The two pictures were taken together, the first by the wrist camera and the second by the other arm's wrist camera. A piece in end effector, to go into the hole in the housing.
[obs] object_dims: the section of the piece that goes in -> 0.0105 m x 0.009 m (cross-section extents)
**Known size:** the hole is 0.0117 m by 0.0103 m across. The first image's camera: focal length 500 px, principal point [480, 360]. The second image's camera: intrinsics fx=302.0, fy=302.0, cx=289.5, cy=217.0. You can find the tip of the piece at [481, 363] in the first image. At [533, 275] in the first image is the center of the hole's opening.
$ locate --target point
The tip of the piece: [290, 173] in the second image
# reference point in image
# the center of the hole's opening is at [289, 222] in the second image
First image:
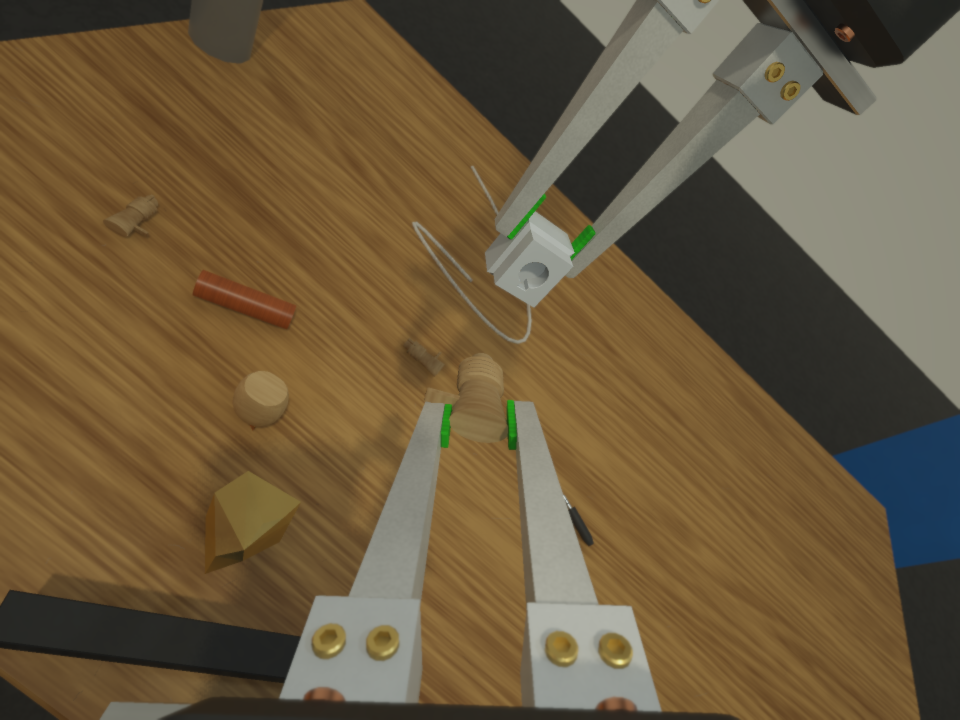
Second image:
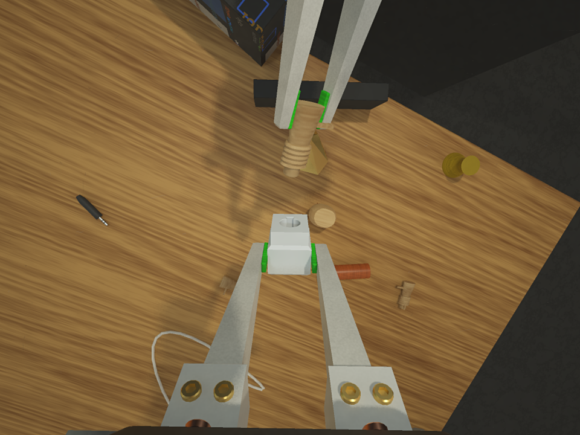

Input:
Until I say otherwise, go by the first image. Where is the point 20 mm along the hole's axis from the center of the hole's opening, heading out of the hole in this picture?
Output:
[542, 309]
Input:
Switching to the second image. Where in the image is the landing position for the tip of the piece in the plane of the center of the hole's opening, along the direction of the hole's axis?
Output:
[290, 199]
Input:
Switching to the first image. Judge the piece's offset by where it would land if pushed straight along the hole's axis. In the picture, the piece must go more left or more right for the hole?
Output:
More right
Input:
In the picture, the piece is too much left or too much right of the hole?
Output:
Too much left
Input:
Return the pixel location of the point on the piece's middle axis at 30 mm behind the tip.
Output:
[479, 408]
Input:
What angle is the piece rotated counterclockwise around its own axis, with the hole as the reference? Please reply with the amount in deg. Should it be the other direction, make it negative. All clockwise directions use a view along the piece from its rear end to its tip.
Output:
19
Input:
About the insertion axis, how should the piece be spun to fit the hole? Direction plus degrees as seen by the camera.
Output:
CW 19°
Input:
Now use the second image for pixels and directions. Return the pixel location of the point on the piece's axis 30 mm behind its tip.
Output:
[304, 122]
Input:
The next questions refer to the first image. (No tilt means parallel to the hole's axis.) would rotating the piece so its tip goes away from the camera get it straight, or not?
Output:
no
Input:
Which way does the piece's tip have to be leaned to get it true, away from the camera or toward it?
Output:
Toward
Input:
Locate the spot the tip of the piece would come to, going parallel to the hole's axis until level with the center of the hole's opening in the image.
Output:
[478, 335]
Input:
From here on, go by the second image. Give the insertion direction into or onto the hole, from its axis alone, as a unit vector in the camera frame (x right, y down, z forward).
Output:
[-0.02, 0.91, 0.42]
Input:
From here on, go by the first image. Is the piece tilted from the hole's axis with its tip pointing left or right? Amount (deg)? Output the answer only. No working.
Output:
right, 1 degree
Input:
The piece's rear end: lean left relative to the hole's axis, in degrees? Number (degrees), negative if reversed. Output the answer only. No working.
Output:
1
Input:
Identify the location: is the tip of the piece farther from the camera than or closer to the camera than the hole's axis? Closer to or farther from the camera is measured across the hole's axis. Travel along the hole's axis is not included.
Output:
farther
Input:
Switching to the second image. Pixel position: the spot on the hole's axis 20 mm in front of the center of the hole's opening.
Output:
[290, 184]
